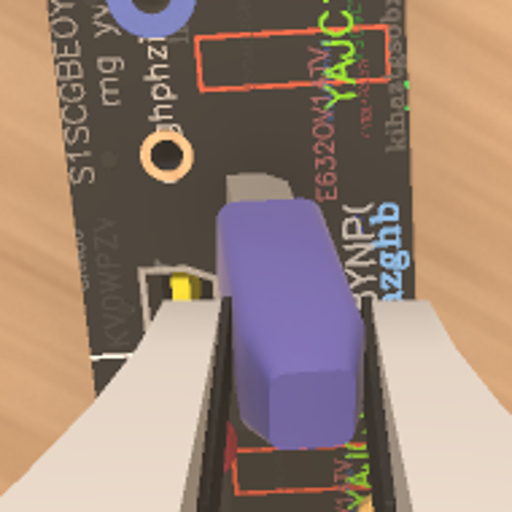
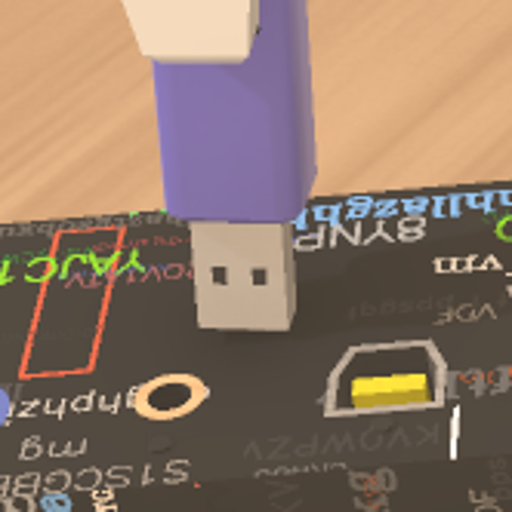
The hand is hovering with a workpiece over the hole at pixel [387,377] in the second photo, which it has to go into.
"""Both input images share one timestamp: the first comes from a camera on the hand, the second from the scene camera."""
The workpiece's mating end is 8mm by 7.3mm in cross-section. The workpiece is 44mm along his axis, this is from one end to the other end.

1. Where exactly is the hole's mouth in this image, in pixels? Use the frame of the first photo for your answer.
(181, 305)
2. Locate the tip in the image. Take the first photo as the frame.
(256, 203)
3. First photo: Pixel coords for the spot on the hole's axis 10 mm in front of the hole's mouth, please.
(172, 339)
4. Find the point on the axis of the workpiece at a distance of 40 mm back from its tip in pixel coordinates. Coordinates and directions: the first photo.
(305, 385)
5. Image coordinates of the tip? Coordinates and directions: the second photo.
(251, 311)
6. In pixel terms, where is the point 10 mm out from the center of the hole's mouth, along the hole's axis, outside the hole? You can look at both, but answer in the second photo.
(368, 289)
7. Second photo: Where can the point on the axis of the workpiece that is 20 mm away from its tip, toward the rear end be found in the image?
(236, 114)
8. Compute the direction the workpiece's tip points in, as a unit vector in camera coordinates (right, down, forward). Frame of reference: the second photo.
[-0.05, 0.87, 0.49]
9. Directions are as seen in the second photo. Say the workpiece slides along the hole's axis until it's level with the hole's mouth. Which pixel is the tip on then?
(253, 318)
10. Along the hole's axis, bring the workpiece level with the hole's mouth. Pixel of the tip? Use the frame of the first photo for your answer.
(257, 201)
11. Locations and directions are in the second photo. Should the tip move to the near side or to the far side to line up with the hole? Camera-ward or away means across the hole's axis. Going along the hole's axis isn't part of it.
Near side
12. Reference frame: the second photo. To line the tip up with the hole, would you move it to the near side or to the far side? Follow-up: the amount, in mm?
Near side, 13 mm
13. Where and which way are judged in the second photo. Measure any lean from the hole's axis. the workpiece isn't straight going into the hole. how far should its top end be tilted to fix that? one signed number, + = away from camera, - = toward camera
-6.8°
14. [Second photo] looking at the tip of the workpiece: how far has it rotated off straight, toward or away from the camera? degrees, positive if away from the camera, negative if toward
-6.8°
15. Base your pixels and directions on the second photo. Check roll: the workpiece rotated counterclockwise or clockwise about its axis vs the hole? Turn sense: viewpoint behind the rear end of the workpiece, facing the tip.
Clockwise
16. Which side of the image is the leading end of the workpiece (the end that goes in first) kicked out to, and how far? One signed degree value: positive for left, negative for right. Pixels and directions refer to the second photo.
7.9°
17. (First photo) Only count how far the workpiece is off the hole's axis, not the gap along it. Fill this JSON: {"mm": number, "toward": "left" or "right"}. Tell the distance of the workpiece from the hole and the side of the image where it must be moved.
{"mm": 6, "toward": "left"}
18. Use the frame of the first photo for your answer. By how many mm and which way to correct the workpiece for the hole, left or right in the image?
6 mm left
